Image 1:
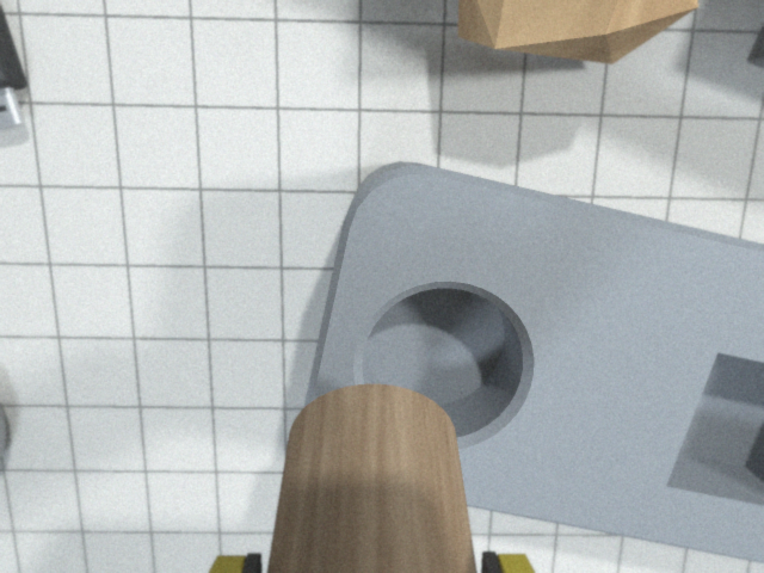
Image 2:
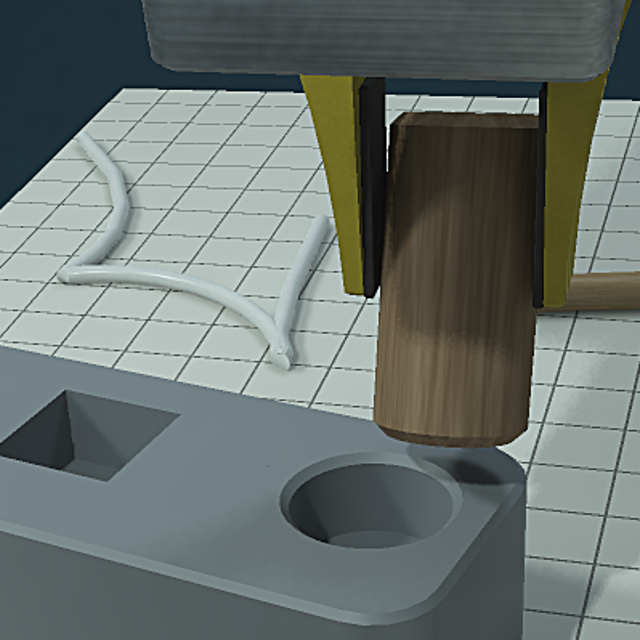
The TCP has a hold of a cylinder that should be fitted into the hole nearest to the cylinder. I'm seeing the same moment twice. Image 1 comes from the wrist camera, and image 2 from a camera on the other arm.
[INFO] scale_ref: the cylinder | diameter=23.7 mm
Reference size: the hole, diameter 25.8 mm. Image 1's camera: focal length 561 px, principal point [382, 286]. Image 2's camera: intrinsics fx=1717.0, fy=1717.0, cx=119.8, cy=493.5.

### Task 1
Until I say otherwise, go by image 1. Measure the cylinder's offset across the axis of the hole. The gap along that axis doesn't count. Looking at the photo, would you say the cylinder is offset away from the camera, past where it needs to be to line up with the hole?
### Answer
Yes

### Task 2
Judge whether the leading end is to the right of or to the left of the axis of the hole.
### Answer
left

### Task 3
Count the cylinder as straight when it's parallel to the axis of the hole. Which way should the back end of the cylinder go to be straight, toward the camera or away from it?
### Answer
Toward the camera, by 20°.
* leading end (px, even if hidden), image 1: [372, 434]
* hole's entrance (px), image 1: [443, 369]
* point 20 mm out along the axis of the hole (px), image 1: [463, 431]
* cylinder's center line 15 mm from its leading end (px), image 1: [372, 529]
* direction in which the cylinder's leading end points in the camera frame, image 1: [-0.01, -0.56, 0.83]
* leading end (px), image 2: [448, 435]
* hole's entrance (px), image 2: [370, 498]
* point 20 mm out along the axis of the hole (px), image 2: [367, 386]
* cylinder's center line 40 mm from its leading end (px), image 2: [466, 174]
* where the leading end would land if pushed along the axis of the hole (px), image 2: [448, 483]
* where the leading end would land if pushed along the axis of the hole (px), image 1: [372, 407]

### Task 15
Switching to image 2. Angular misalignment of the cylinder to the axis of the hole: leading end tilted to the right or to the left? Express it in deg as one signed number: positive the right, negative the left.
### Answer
-4

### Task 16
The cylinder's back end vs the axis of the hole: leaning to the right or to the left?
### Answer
right
